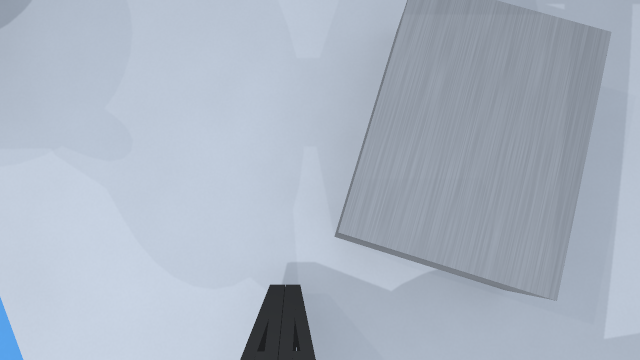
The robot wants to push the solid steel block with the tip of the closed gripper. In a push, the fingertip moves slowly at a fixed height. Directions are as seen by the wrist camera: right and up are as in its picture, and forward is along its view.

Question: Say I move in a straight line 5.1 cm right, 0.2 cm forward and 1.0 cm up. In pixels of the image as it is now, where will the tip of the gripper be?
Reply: [460, 262]

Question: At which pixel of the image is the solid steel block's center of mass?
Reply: [462, 142]

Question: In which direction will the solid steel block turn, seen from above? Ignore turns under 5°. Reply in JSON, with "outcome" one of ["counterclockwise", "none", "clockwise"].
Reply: {"outcome": "counterclockwise"}

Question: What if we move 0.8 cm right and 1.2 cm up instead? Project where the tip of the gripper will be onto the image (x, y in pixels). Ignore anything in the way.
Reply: [315, 254]

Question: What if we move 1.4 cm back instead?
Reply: [281, 313]
